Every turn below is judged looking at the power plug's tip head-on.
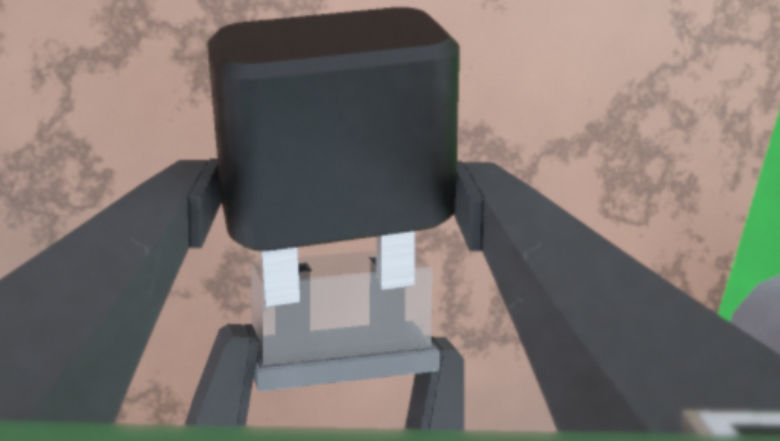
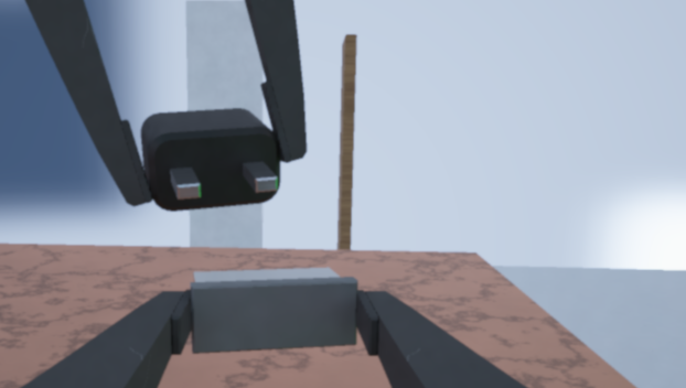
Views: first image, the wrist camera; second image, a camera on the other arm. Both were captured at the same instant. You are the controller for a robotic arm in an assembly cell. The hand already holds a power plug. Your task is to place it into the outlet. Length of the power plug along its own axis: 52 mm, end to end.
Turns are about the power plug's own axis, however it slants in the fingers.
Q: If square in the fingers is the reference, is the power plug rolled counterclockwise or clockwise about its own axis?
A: clockwise
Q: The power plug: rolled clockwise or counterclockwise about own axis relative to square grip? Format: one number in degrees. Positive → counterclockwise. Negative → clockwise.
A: -12.3
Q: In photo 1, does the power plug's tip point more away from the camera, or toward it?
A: away
